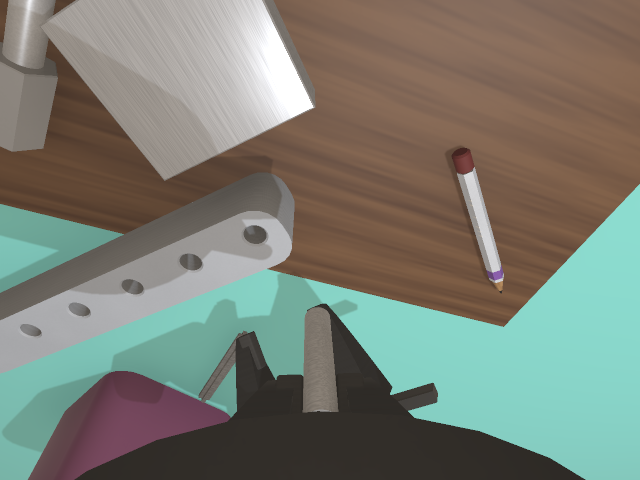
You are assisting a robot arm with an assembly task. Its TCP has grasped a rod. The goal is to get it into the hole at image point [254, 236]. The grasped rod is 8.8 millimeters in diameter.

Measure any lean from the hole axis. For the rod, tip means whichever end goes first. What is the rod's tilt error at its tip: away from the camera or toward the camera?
The tip is off by 15° away from the camera.
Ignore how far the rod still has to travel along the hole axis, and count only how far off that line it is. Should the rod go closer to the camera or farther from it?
Closer
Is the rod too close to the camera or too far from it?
Too far
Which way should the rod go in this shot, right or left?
It should go left.
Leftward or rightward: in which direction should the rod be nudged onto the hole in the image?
Leftward
